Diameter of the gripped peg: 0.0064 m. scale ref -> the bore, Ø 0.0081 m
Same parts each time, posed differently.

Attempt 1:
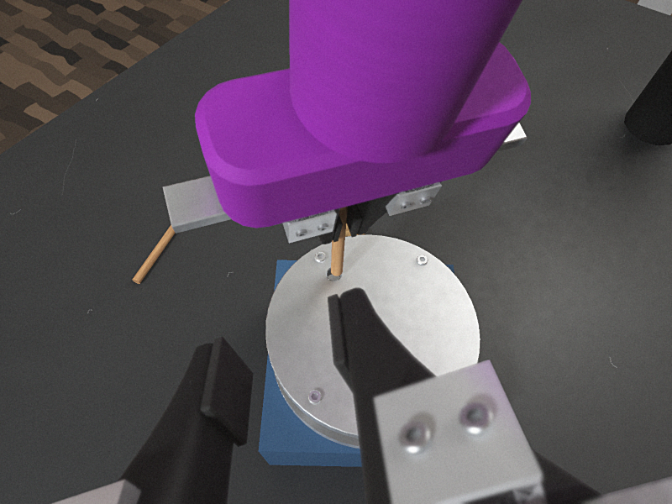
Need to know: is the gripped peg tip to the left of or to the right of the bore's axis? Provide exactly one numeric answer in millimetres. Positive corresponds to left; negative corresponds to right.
-1.4
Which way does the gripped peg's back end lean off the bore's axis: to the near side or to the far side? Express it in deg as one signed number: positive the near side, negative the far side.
0
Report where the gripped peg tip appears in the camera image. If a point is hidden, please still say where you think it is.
[336, 270]

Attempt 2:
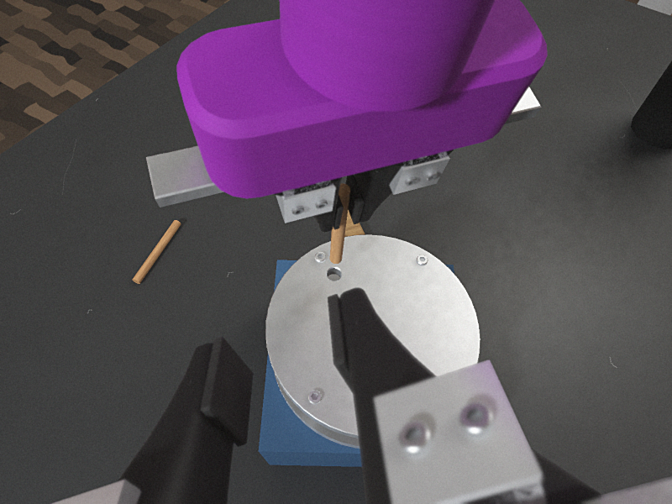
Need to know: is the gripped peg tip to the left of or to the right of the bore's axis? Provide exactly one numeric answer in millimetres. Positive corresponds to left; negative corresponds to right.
-0.6
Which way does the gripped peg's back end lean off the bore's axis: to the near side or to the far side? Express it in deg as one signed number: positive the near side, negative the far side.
+3
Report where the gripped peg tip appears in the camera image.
[335, 258]

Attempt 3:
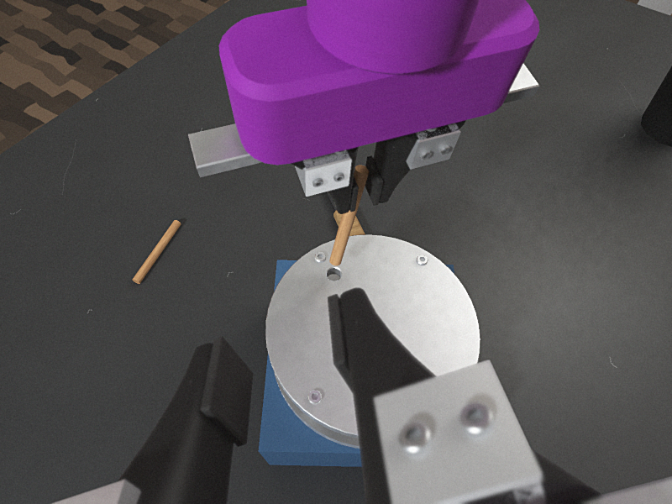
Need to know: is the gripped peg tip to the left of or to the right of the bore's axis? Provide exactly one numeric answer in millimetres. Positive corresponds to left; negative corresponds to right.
-0.4
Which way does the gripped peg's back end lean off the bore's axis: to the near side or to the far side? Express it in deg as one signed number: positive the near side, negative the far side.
-14
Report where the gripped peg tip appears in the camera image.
[335, 261]

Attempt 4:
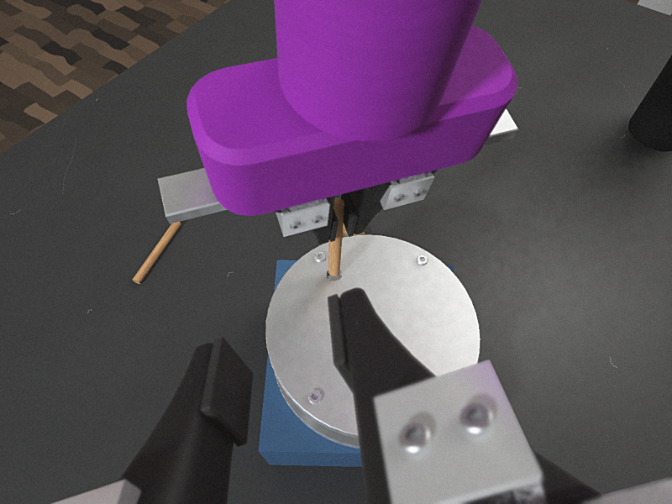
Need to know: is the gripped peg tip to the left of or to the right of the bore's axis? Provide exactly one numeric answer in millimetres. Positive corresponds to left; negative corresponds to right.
0.0
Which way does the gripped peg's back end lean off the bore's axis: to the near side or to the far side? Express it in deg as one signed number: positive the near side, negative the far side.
0
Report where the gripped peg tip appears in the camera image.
[334, 270]

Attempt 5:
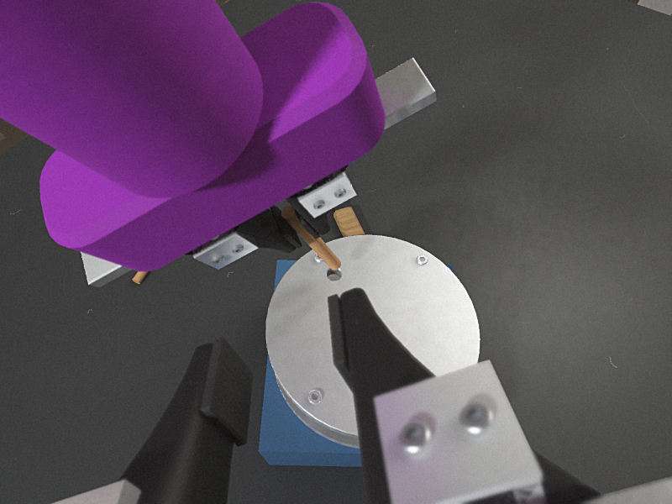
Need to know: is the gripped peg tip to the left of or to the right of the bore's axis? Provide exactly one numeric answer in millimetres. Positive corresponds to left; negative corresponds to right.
-0.4
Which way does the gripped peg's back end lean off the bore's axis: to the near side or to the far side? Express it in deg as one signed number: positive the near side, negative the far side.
+8
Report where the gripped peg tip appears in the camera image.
[335, 264]

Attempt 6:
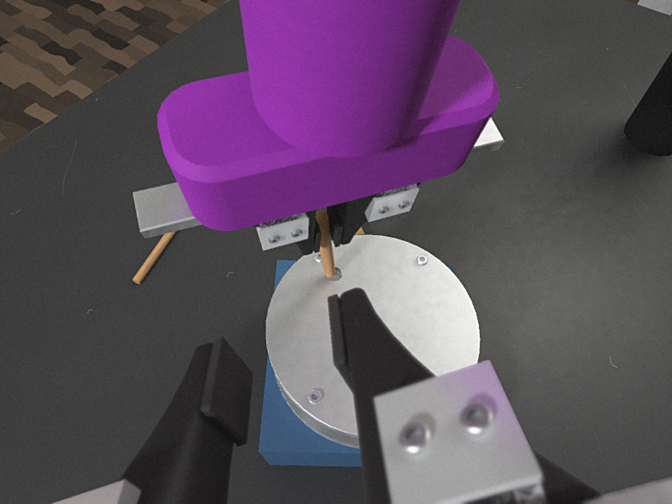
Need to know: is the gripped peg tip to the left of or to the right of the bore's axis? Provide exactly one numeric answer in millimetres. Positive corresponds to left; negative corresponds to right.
+2.4
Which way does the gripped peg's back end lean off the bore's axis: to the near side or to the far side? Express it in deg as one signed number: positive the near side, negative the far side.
+6
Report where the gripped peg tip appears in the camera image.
[329, 271]

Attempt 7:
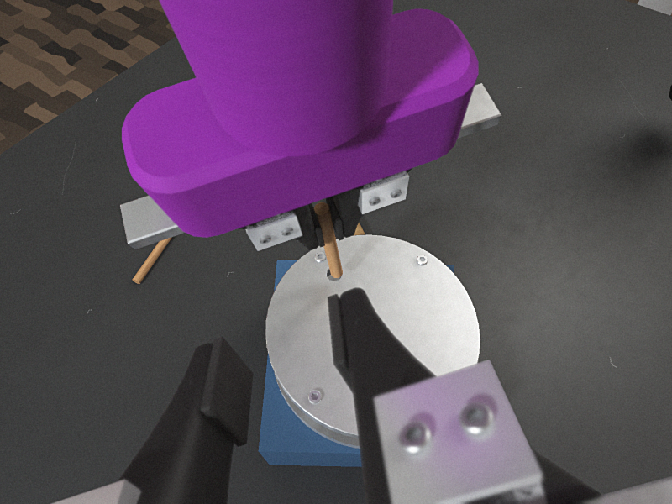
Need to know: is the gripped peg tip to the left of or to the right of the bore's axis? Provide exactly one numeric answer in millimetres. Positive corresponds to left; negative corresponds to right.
-1.5
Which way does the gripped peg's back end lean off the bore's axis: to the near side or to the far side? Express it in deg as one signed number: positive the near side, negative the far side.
+2
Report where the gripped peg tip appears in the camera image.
[336, 272]

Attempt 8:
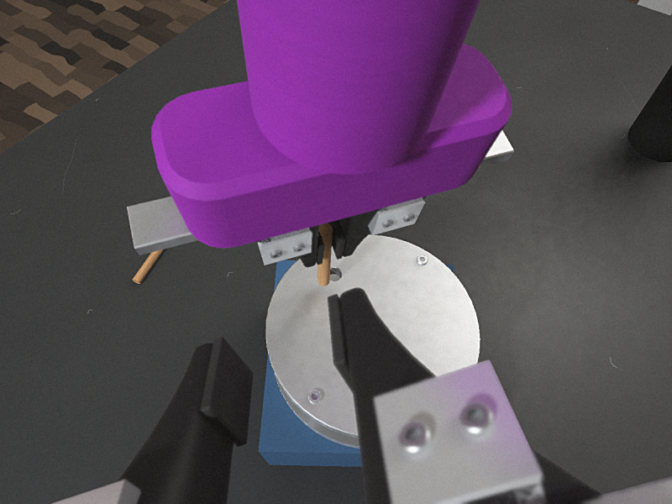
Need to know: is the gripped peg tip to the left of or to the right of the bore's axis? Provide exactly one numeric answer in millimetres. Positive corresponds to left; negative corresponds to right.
+5.5
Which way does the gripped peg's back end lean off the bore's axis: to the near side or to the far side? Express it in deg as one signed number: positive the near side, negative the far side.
+7
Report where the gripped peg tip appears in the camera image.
[323, 280]
